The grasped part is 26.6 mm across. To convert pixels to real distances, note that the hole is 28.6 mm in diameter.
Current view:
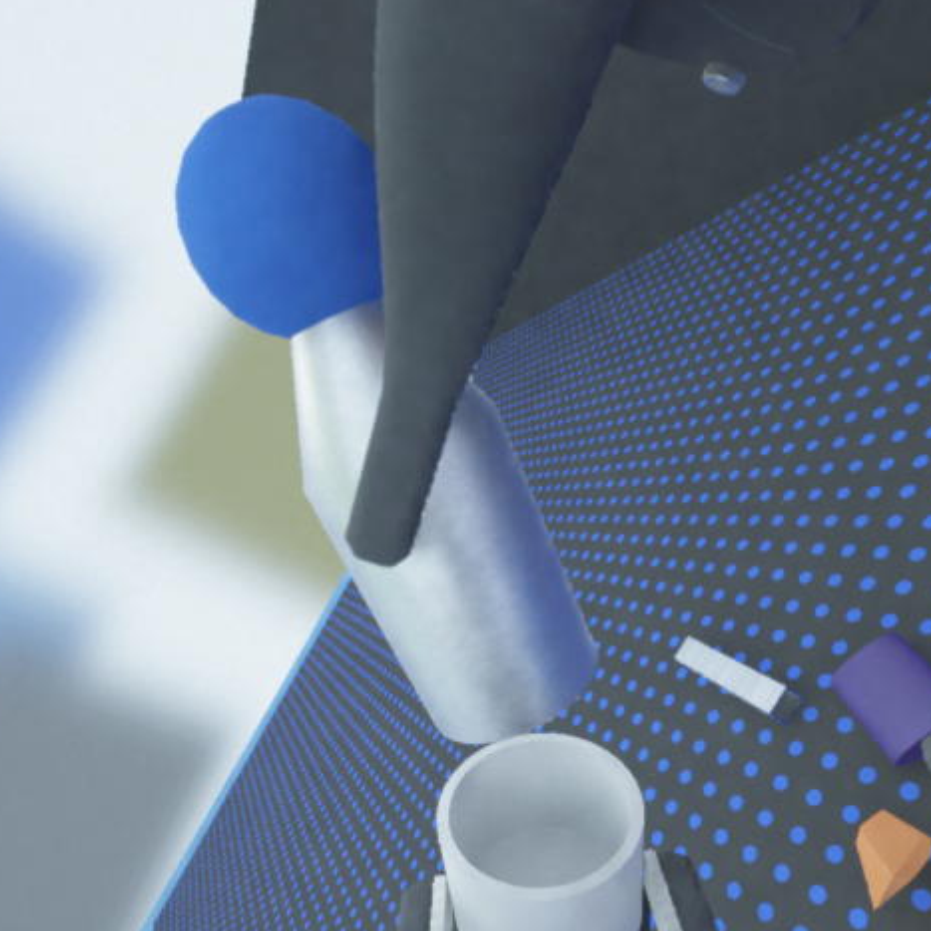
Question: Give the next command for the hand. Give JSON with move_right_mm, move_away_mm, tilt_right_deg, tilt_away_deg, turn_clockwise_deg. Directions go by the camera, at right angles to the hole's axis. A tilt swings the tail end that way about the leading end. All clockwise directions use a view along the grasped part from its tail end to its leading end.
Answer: {"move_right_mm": 1.8, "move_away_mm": -6.4, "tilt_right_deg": 17, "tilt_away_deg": -6, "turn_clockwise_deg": 0}

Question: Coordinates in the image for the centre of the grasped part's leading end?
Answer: (515, 683)

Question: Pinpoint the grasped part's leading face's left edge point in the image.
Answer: (438, 712)

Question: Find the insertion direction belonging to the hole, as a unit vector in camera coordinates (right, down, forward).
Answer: [0.09, 0.87, 0.49]

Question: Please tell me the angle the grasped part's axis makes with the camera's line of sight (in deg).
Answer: 59°

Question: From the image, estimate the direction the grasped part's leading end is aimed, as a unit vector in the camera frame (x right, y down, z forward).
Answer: [0.39, 0.84, 0.37]

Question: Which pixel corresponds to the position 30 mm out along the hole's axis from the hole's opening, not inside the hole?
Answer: (524, 648)

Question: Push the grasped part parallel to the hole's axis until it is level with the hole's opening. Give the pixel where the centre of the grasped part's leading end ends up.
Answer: (524, 775)
